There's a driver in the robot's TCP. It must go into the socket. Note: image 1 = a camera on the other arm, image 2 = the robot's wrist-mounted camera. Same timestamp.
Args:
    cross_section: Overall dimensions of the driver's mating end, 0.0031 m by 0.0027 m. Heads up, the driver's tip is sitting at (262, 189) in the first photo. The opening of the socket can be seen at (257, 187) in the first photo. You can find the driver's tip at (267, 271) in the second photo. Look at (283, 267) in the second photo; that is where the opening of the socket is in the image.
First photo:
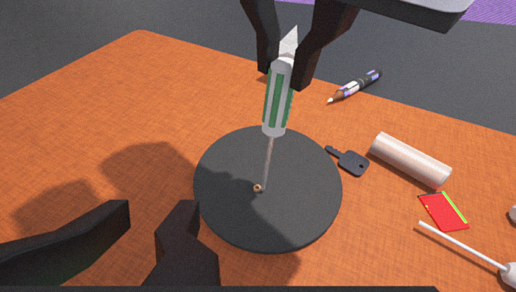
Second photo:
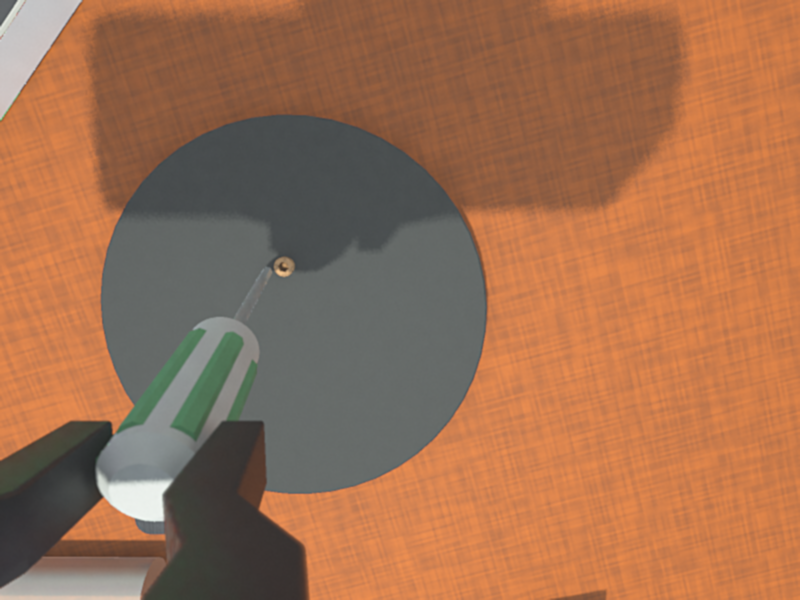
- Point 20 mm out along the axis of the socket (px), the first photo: (258, 172)
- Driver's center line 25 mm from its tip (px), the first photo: (266, 166)
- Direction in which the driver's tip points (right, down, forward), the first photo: [-0.11, 0.78, 0.62]
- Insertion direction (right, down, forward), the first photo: [-0.03, 0.66, 0.75]
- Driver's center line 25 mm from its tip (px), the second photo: (252, 298)
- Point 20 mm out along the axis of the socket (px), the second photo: (268, 274)
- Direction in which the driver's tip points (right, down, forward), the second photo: [-0.06, -0.34, 0.94]
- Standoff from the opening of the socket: 1.0 mm
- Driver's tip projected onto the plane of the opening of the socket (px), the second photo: (268, 270)
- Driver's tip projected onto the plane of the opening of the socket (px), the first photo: (262, 189)

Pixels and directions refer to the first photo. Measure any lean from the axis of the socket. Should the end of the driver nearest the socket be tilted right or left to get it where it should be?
right

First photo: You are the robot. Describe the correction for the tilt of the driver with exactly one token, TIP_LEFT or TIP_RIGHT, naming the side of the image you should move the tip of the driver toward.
TIP_RIGHT

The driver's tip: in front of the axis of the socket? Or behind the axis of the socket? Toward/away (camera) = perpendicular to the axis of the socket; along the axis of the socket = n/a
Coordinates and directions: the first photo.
In front

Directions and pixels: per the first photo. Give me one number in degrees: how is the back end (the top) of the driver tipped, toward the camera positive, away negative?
-10°

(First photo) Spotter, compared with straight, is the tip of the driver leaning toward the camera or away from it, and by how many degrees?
Toward the camera, 10°

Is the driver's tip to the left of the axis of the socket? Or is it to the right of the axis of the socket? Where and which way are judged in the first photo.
Right

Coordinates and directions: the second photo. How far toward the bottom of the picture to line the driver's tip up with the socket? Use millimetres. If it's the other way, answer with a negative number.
-1.2

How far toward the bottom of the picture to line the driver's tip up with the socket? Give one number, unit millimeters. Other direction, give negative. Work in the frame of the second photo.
-1.2
